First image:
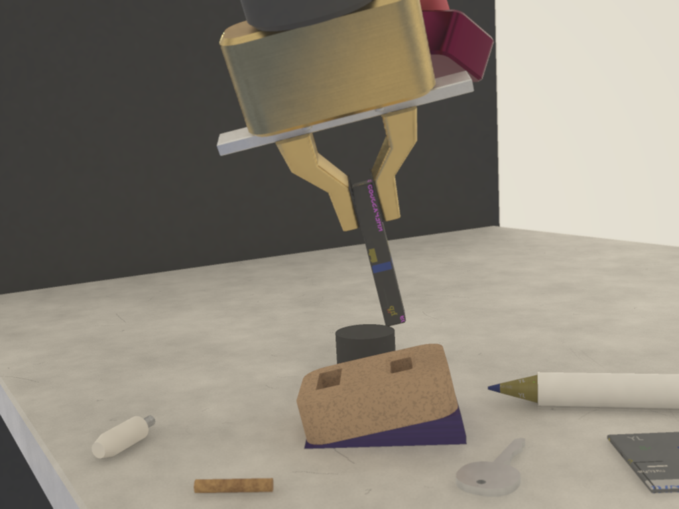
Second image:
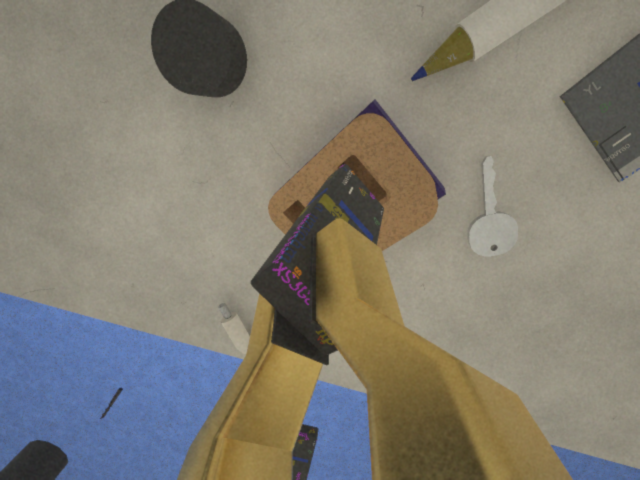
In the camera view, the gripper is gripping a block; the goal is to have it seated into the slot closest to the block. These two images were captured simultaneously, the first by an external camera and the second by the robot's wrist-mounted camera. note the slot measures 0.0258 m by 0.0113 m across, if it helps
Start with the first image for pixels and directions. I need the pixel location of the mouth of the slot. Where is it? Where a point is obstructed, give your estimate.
(400, 362)

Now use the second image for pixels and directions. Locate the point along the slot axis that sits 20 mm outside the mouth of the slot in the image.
(354, 198)

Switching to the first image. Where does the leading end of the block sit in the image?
(395, 319)

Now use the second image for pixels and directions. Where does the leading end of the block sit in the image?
(356, 193)

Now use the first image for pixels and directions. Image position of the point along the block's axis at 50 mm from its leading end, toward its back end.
(372, 224)

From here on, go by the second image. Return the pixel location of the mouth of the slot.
(361, 182)

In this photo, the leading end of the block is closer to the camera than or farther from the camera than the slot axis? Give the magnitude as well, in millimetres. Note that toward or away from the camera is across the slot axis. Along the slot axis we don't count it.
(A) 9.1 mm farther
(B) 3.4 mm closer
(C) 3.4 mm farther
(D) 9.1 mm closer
B

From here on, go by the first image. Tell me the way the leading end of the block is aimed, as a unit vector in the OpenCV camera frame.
[0.24, 0.96, 0.14]

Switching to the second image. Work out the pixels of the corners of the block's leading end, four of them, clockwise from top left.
(329, 178), (345, 164), (383, 208), (366, 220)

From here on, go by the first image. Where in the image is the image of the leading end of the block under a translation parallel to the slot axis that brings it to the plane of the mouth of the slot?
(405, 360)

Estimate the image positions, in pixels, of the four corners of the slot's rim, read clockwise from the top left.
(389, 357), (410, 353), (412, 367), (389, 372)

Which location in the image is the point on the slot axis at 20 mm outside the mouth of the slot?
(391, 325)

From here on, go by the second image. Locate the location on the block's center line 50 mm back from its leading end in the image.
(326, 259)

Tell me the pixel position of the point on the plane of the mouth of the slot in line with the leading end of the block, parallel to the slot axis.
(363, 176)
